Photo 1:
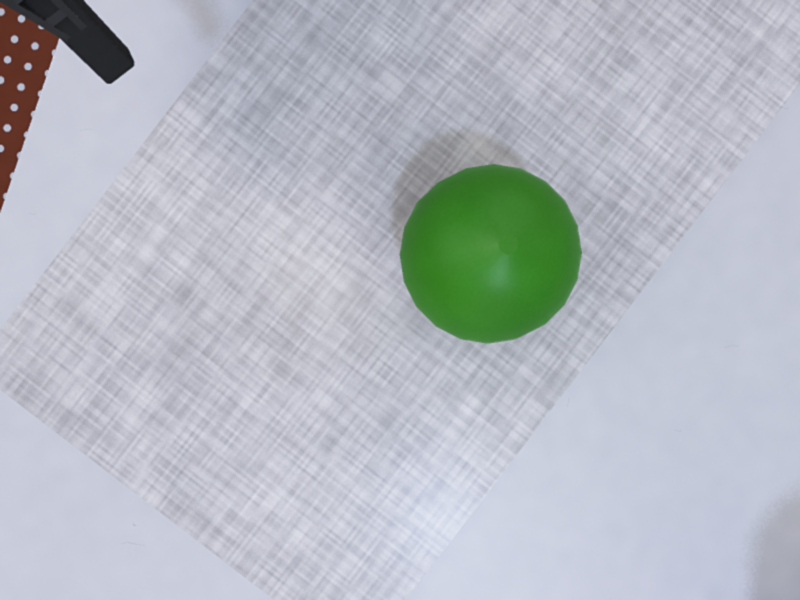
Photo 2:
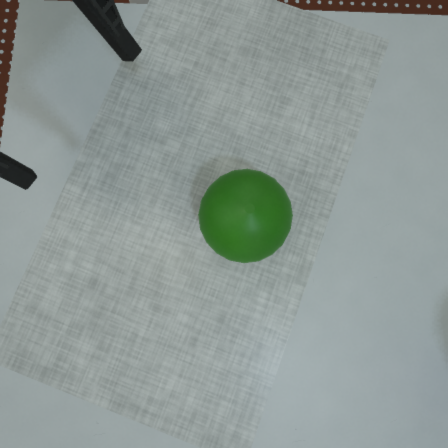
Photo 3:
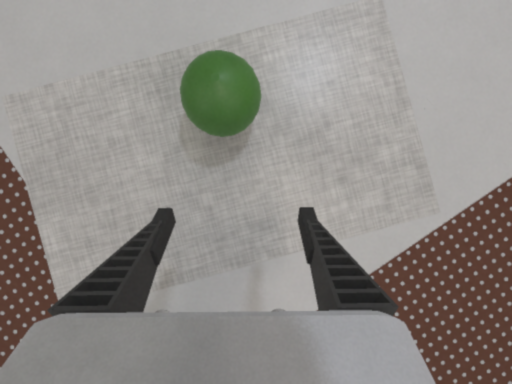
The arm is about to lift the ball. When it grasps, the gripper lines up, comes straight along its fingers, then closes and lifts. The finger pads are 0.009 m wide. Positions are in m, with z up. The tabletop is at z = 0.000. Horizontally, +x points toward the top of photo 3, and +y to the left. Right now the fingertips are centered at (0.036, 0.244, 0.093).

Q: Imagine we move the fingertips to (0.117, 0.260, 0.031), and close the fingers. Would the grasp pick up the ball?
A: Yes.

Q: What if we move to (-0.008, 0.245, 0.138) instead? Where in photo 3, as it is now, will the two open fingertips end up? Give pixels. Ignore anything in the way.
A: (134, 343) and (318, 341)

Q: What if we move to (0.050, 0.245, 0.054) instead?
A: (190, 191) and (286, 190)
